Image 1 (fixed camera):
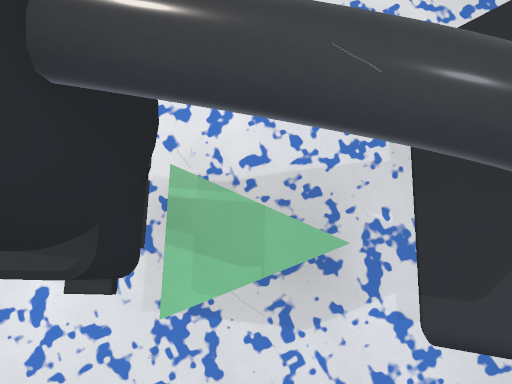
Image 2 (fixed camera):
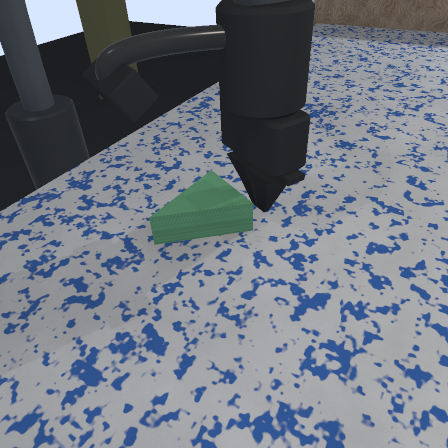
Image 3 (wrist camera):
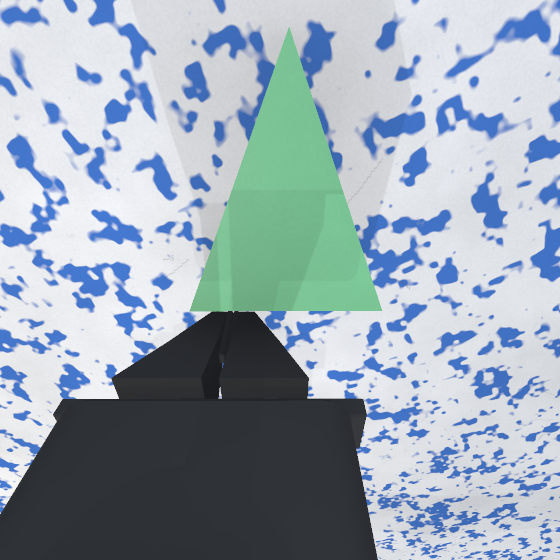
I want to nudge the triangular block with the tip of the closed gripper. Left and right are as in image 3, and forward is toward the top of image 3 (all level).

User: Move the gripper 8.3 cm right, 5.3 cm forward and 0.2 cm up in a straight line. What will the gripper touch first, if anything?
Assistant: The triangular block
